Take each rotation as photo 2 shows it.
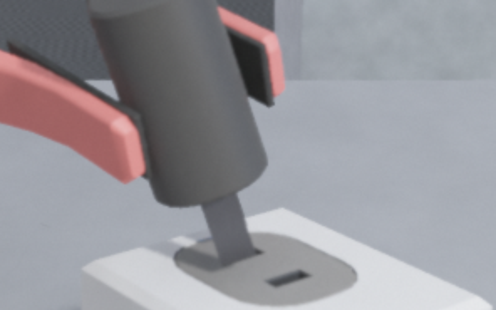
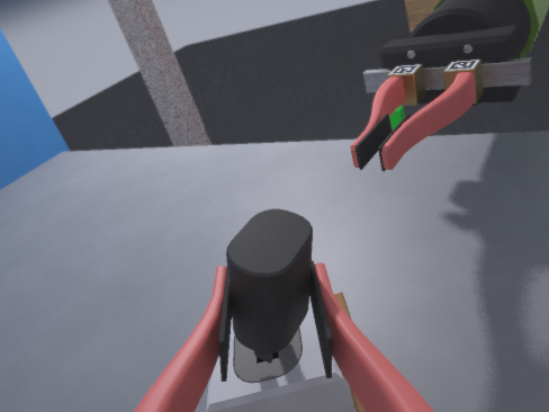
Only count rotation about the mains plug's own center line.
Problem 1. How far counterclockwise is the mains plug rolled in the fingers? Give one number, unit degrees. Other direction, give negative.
-31

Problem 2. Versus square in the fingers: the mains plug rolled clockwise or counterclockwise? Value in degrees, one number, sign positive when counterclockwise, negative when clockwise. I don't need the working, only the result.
-31
